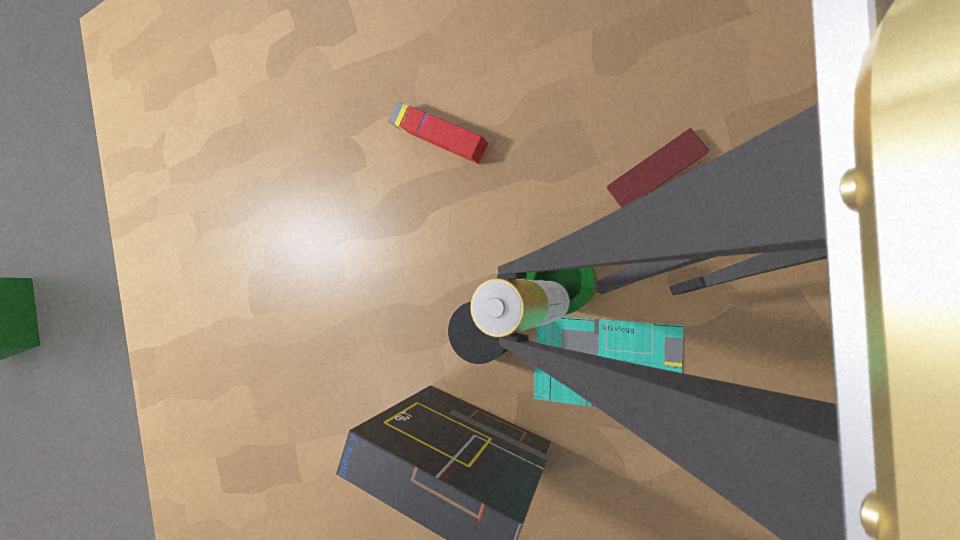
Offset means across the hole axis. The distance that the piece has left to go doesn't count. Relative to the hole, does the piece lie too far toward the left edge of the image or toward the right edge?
It lies too far toward the left edge.
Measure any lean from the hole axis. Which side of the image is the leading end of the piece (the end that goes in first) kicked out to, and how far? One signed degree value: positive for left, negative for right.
-7°
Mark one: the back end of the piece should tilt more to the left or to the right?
right
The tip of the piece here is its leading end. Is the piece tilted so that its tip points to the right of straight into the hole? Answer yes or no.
yes
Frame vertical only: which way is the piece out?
Toward the bottom
